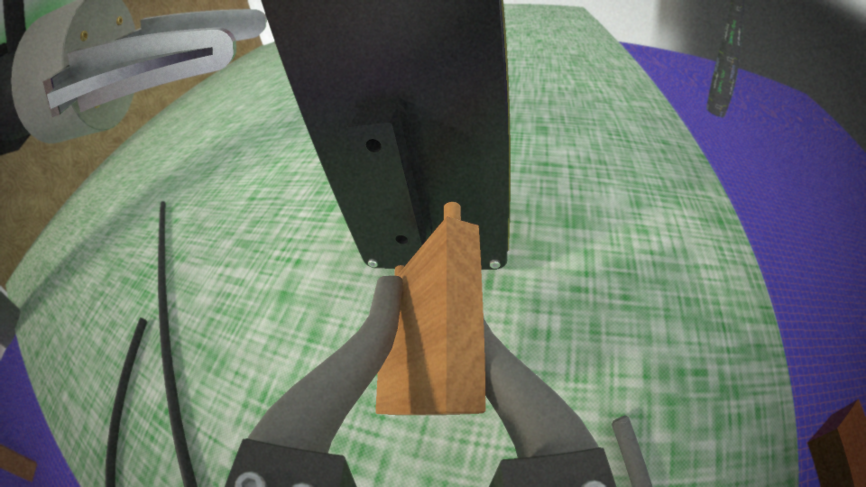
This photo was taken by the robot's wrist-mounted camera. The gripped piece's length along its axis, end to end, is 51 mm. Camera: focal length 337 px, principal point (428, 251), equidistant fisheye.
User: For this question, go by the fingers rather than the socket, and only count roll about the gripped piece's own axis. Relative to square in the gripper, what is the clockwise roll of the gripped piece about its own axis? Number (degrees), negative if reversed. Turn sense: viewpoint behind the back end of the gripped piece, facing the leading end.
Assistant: 22.3
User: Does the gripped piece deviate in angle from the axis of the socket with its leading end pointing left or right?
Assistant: left
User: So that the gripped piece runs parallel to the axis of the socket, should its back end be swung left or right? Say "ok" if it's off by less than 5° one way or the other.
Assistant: left
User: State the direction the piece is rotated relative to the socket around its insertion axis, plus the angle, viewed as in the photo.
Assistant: clockwise, 32.9°
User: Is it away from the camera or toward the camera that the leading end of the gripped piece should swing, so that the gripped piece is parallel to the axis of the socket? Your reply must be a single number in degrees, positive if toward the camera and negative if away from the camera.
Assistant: -10.2
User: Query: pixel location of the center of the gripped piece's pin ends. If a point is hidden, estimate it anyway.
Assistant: (422, 241)
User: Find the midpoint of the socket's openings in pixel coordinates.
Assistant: (389, 197)
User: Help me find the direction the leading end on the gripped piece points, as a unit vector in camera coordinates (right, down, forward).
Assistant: [0.02, -0.88, 0.48]
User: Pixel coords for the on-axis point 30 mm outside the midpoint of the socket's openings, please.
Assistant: (365, 269)
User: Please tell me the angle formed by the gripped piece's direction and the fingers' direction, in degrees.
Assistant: 32.6°
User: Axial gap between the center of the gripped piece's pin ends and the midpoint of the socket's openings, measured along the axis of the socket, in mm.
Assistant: 14 mm
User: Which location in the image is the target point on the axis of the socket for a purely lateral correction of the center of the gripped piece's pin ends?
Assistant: (379, 227)
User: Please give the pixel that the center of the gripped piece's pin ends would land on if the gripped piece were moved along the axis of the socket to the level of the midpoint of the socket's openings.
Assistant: (428, 210)
